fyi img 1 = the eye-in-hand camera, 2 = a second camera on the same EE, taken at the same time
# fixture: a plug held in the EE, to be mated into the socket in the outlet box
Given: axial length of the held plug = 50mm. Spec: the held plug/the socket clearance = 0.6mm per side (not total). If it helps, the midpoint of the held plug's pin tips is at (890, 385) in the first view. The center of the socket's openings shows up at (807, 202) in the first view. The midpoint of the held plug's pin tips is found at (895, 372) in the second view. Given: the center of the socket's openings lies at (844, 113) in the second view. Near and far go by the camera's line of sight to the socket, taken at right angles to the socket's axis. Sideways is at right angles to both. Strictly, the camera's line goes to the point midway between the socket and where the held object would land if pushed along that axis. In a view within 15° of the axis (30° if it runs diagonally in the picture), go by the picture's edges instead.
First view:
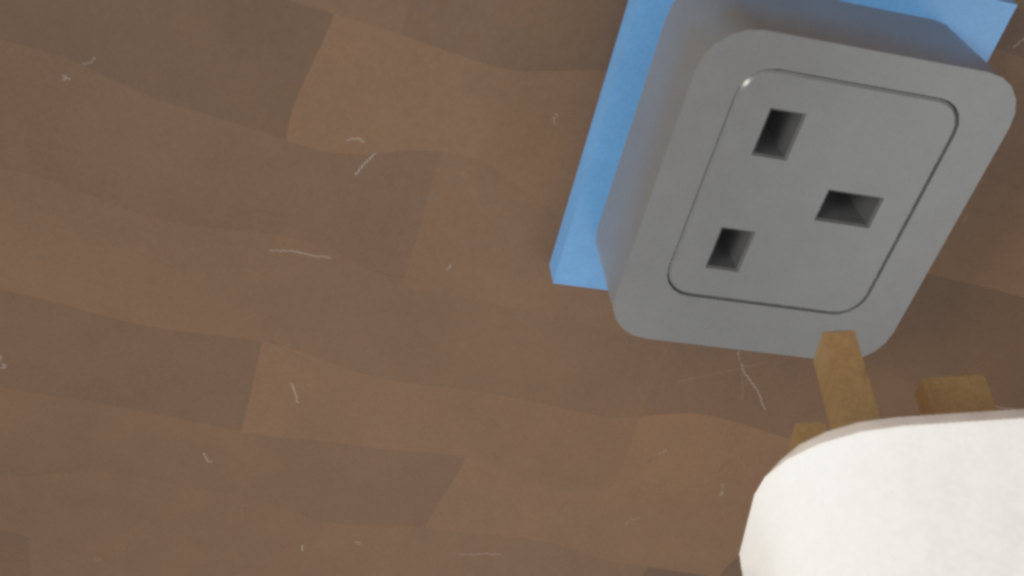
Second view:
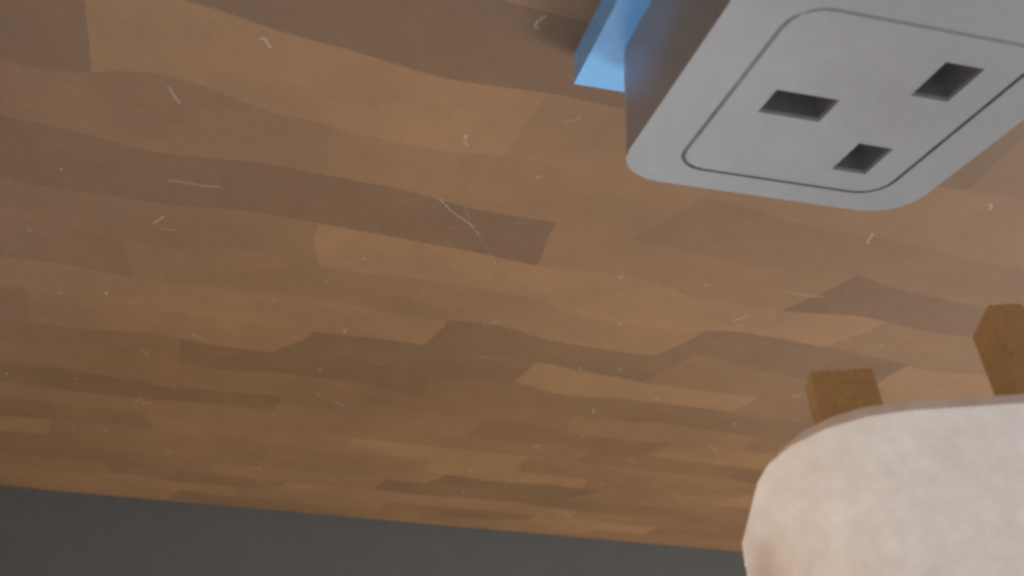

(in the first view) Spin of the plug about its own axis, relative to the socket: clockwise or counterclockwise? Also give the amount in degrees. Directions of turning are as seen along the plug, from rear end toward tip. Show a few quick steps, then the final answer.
Across its tip, its midline runs from (802, 391) to (978, 379)
Matched to the socket, that would run from (811, 376) to (966, 393)
So it's rolled about 18° counterclockwise
Answer: counterclockwise, 18°
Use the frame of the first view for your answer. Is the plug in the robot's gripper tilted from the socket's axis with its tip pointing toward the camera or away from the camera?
toward
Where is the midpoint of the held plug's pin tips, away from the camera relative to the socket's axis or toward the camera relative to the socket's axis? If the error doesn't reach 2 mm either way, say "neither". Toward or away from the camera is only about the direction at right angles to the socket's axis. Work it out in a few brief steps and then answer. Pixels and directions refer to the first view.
The first view: tip at (890, 385), socket at (807, 202)
The second view: tip at (895, 372), socket at (844, 113)
Let g be the gap along the axis, d the offset away from the first view's camera, and s the offset to the right in the first view
s ≈ -2.8 mm
In the first view it looks 26.4 mm out along the axis: 0.62 g + 0.78 d + 0.01 s = 26.4
In the second view it looks 34.0 mm out along the axis: 0.85 g - 0.51 d + 0.11 s = 34.0
Solving: g = 41.1 mm, d = 1.2 mm
Answer: neither
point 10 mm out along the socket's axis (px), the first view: (827, 237)
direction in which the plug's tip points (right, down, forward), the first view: [-0.03, -0.79, 0.61]
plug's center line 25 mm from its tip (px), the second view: (952, 554)
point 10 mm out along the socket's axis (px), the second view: (851, 172)
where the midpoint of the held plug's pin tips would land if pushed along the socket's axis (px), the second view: (861, 104)
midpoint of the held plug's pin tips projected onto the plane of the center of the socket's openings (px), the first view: (795, 216)
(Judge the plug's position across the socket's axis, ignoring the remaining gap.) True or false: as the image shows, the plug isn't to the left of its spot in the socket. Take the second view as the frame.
True
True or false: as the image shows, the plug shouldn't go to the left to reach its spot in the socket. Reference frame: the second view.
False
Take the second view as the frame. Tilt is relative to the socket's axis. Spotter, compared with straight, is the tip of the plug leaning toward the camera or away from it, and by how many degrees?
Away from the camera, 13°
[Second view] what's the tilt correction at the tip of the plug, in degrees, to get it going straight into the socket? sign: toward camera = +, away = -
+13°
